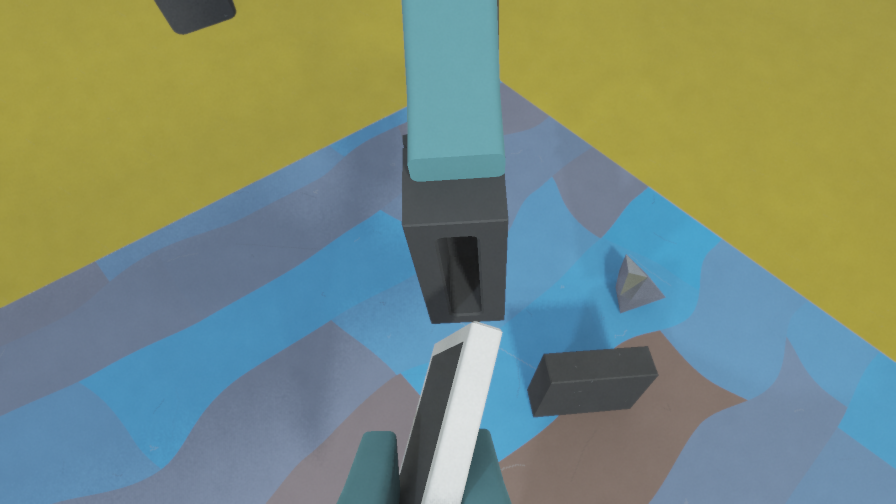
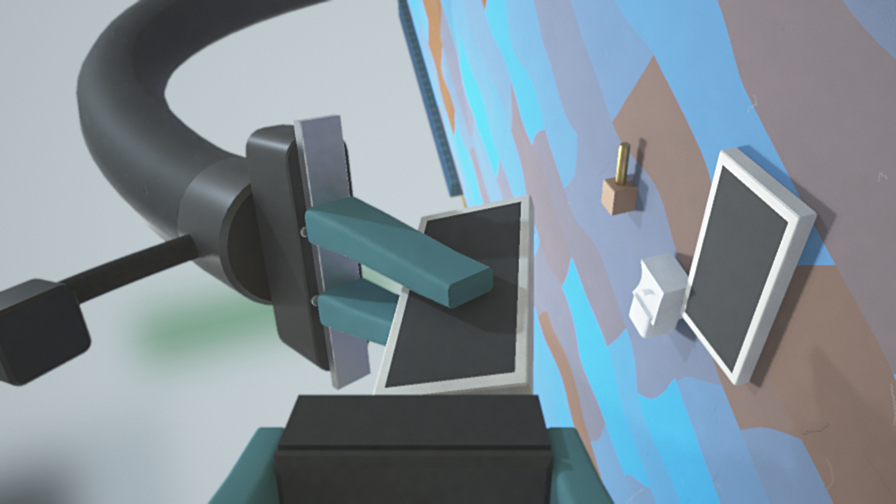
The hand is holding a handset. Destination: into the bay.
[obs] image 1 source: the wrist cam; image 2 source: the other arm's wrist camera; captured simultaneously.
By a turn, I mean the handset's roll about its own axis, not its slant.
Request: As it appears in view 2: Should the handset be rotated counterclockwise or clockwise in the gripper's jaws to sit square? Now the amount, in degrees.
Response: 13 deg clockwise
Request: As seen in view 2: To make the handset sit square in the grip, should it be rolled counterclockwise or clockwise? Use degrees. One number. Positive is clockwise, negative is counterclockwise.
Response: 13
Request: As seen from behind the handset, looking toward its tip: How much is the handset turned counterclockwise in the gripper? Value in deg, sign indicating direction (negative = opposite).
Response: -13
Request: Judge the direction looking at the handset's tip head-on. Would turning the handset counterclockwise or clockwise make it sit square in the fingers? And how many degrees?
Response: 13 deg clockwise
